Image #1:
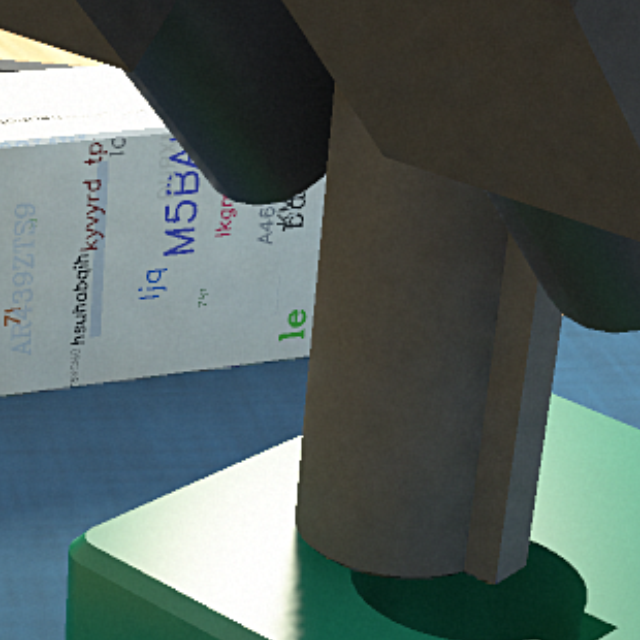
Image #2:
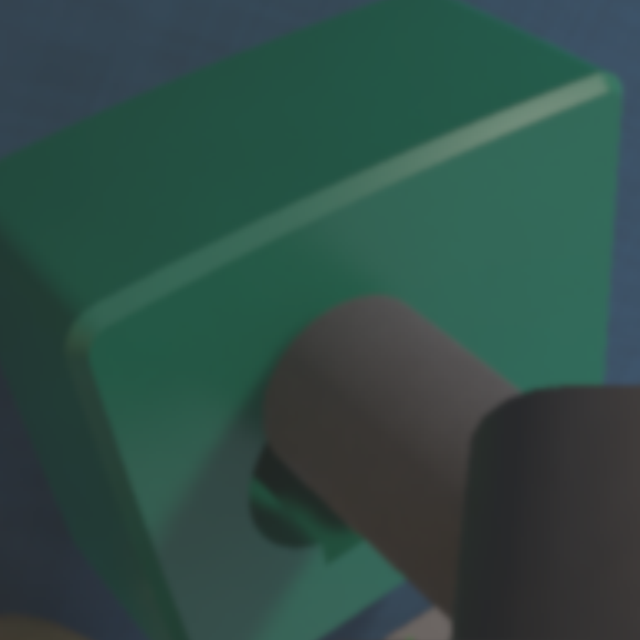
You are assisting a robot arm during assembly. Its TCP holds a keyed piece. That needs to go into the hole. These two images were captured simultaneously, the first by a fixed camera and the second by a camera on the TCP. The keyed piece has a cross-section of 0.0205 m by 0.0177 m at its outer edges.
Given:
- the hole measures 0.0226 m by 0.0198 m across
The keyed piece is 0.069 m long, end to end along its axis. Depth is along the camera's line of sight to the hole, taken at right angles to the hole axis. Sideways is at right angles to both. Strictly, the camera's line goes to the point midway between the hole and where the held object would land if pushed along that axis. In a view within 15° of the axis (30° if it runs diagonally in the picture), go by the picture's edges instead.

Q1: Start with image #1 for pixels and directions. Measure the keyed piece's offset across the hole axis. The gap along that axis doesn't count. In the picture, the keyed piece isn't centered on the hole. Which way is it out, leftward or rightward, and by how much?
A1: Leftward, 7 mm
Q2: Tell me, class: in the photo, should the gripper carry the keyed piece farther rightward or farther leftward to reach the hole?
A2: It should carry it farther rightward.
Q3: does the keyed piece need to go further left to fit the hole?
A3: no
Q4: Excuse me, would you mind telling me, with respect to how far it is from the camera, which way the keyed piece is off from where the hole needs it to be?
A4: Too far from the camera
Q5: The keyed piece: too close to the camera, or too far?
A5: Too far
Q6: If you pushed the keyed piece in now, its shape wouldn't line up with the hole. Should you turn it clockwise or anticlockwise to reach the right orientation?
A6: Turn it clockwise.
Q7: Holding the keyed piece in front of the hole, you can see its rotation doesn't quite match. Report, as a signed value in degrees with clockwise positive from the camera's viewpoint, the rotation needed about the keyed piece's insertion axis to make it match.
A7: +3.1 degrees
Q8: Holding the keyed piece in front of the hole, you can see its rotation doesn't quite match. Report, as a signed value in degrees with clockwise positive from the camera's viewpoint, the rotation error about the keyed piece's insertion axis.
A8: -3.1 degrees
